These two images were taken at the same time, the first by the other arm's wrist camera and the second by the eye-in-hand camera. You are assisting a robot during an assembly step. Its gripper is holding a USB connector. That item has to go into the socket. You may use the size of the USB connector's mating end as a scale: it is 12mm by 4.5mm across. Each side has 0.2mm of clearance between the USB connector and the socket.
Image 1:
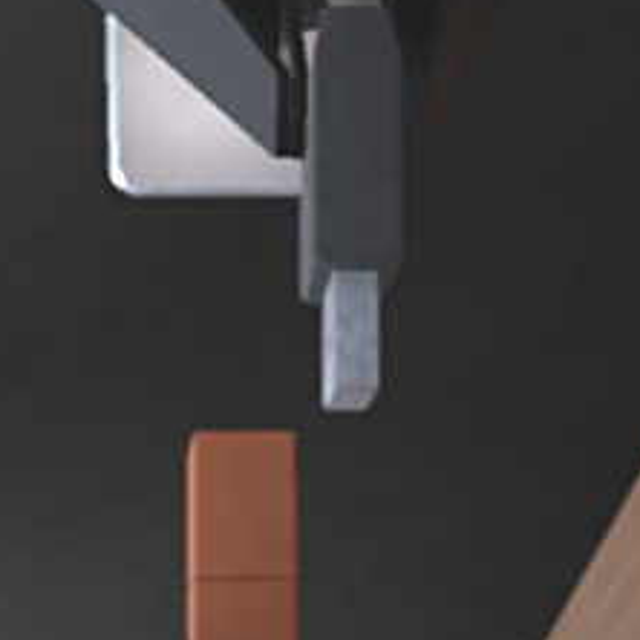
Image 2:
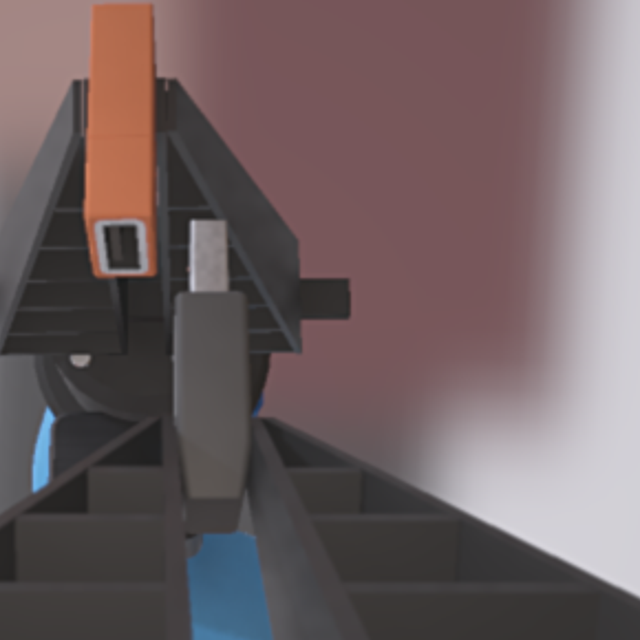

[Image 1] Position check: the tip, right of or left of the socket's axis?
Right
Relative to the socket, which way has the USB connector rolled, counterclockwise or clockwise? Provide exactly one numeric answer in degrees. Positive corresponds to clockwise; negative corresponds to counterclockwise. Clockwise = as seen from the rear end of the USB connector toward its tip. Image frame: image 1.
2
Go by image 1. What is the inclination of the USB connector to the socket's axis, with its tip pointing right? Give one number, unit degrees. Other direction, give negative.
0
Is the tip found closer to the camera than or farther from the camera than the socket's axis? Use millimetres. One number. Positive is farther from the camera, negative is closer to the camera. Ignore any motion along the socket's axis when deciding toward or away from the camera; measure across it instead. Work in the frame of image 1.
11.5
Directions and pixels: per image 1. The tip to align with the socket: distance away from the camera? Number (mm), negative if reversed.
-11.5
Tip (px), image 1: [350, 400]
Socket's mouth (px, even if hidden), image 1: [239, 444]
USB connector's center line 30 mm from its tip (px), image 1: [349, 110]
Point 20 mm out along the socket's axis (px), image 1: [238, 236]
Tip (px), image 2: [207, 244]
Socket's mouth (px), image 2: [122, 247]
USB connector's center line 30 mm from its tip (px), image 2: [211, 454]
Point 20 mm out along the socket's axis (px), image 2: [120, 373]
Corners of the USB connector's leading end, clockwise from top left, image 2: [191, 219], [226, 219], [221, 267], [189, 267]
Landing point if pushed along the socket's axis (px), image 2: [206, 205]
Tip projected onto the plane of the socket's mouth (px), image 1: [351, 459]
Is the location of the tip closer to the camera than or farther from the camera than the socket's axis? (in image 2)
Closer
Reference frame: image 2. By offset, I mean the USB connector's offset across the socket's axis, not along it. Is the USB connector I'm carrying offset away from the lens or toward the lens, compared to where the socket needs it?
It's offset toward the lens.
